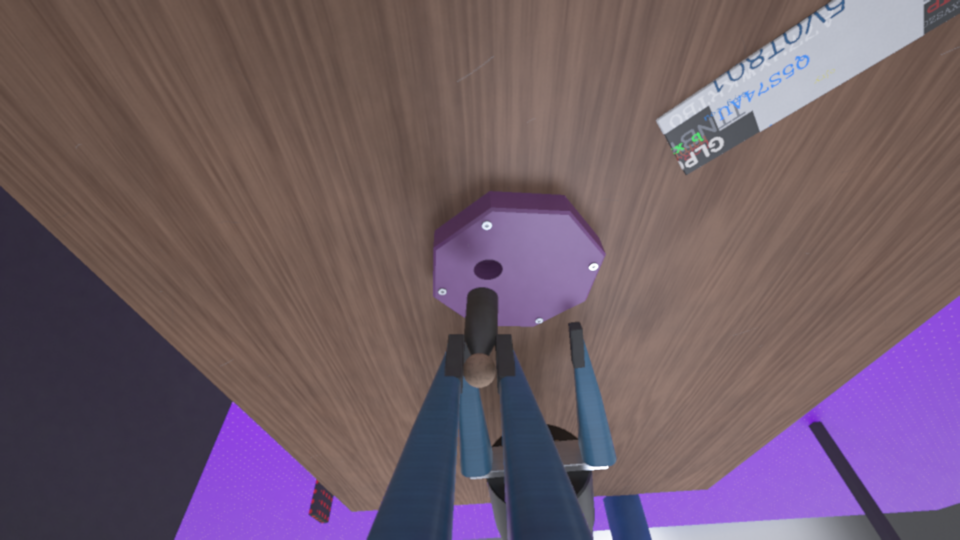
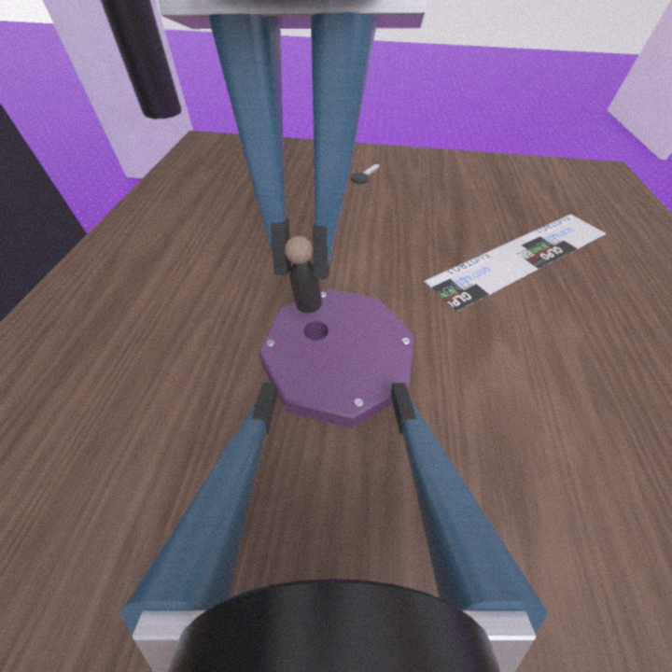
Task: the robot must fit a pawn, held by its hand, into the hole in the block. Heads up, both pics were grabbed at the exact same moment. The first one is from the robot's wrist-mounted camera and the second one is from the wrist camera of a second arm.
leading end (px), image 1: (482, 296)
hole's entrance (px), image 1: (488, 269)
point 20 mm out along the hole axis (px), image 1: (490, 296)
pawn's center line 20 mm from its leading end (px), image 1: (481, 328)
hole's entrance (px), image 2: (315, 330)
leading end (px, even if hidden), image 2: (309, 303)
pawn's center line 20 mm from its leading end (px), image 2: (304, 280)
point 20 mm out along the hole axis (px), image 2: (315, 310)
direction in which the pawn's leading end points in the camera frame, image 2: [0.07, 0.61, 0.79]
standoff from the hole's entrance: 22.2 mm
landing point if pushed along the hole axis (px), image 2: (310, 326)
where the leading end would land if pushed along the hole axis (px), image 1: (480, 266)

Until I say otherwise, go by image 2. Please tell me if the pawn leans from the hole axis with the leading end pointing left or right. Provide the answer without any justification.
right

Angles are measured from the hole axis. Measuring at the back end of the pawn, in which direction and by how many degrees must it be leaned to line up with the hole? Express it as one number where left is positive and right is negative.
-5.2°

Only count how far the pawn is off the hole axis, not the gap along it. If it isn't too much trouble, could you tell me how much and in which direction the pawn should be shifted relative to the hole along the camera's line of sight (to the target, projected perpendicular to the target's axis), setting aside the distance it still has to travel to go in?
4.0 mm toward the camera

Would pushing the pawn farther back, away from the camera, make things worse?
Yes

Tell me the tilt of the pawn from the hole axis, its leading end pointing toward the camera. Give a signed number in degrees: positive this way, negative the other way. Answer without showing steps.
-0.6

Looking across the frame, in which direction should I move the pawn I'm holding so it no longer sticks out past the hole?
To the right.

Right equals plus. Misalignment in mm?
-3.5 mm

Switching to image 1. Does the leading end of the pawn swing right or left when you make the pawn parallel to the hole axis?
left

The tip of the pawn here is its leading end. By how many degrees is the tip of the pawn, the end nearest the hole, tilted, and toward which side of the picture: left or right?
5.0° to the right
